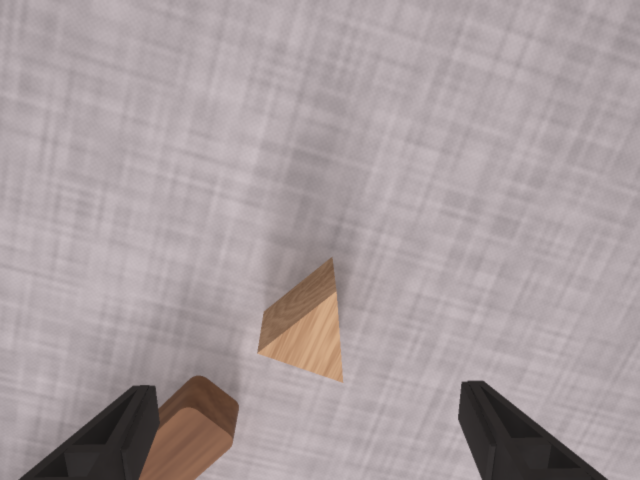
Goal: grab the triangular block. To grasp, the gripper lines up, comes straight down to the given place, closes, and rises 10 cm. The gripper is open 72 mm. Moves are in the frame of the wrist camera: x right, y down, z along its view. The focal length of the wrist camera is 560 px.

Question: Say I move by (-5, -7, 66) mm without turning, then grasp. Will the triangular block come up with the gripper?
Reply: Yes

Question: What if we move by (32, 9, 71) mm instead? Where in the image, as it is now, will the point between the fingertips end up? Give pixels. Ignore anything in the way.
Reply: (400, 370)

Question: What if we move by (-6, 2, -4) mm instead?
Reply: (284, 414)

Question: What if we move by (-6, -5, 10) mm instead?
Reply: (286, 370)

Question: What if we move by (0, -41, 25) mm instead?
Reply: (311, 230)

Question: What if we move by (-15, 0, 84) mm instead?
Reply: (274, 339)

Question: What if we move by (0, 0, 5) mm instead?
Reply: (309, 396)

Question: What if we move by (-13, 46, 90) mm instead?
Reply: (281, 452)

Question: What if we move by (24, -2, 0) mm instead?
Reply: (411, 392)
